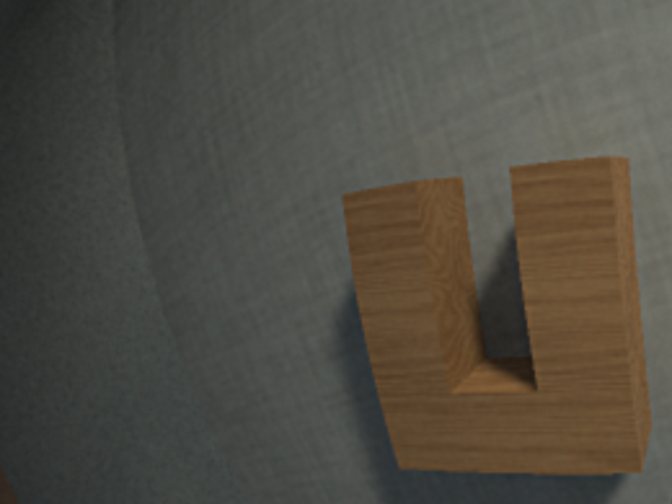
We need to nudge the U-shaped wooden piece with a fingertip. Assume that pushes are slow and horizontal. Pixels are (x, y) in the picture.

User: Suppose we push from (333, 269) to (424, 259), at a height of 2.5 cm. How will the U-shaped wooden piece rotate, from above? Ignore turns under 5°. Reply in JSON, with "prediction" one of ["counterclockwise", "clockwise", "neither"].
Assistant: {"prediction": "clockwise"}
